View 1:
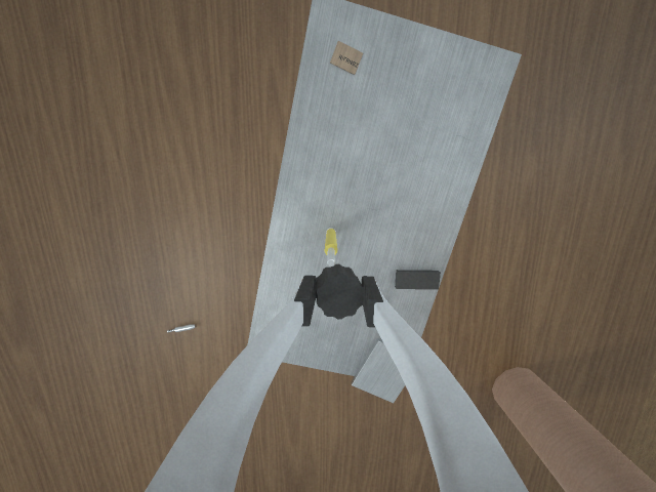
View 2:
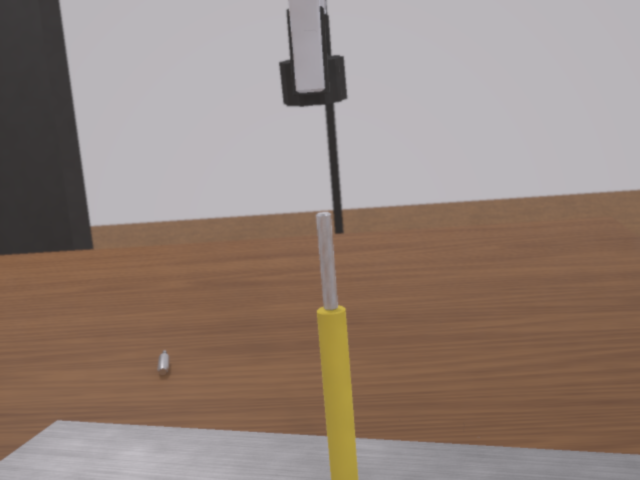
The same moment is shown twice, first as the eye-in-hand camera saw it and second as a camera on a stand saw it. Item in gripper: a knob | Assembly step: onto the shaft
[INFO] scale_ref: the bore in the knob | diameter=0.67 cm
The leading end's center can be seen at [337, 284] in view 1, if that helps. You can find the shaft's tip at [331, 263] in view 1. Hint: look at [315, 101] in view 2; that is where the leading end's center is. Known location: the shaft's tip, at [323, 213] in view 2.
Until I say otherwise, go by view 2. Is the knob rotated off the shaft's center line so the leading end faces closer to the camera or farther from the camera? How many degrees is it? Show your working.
If it were straight, the knob would be seen about 87° from end-on
It's seen about 82° from end-on
Its back end leans 87 - 82 = 5° closer to the camera, so its leading end points farther from the camera
=> 5 degrees farther
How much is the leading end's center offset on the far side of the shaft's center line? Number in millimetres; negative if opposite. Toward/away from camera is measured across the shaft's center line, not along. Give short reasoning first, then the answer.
View 2: leading end at [315, 101], shaft at [323, 213]
View 1: leading end at [337, 284], shaft at [331, 263]
Let g be the gap along the axis, d the offset away from view 2's camera, and s the offset to the right in view 2
s ≈ 0.5 mm
In view 2 it looks 46.3 mm out along the axis: 0.98 g + 0.17 d = 46.3
In view 1 it looks 3.5 mm across the axis (right is positive): -1.0 d - 0.07 s = 3.5
Solving: g = 47.9 mm, d = -3.5 mm
=> -3.5
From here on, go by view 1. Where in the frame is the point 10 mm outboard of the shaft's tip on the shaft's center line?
[331, 267]
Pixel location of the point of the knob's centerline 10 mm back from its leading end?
[339, 291]
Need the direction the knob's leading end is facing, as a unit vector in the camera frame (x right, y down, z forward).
[-0.11, -0.23, 0.97]
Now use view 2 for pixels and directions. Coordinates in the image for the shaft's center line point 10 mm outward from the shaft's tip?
[321, 190]
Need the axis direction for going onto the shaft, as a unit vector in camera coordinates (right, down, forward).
[0.08, 0.98, 0.21]
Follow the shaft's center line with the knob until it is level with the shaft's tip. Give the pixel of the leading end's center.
[324, 214]
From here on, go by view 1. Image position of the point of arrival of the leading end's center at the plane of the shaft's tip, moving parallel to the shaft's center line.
[335, 262]
